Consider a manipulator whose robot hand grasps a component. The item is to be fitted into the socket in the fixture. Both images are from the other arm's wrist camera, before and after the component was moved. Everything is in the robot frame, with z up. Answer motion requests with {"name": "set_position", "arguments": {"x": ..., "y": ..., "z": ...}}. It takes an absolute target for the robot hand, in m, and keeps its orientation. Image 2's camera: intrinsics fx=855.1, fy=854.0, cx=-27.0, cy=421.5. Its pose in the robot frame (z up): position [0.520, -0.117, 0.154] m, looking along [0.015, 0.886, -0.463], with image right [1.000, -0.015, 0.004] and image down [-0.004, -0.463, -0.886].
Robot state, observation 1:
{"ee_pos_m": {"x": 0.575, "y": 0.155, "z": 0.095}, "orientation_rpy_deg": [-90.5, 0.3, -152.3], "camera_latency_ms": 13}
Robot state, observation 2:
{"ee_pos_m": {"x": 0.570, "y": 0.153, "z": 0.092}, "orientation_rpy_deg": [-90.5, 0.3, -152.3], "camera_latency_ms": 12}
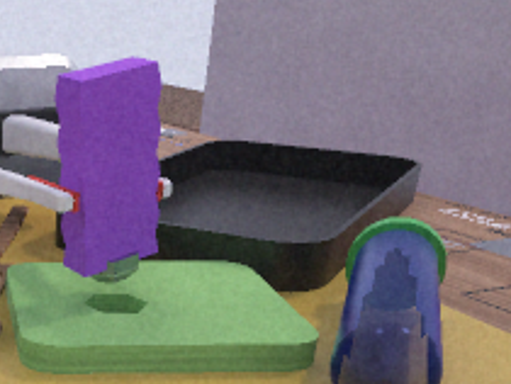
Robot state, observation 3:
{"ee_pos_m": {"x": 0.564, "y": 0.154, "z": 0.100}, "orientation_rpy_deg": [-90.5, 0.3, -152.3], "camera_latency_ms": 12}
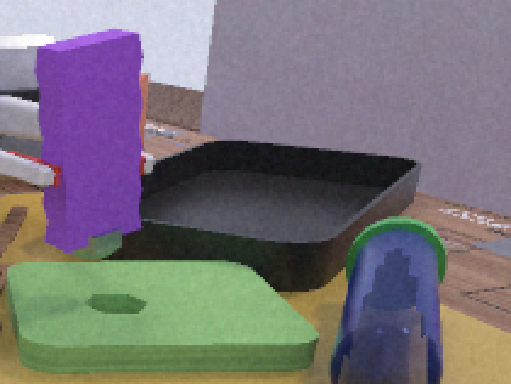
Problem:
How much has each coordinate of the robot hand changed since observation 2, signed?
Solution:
{"x": -0.006, "y": 0.001, "z": 0.008}
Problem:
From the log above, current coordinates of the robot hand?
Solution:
{"x": 0.564, "y": 0.154, "z": 0.100}
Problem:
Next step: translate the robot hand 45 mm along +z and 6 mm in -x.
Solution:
{"name": "set_position", "arguments": {"x": 0.558, "y": 0.154, "z": 0.145}}
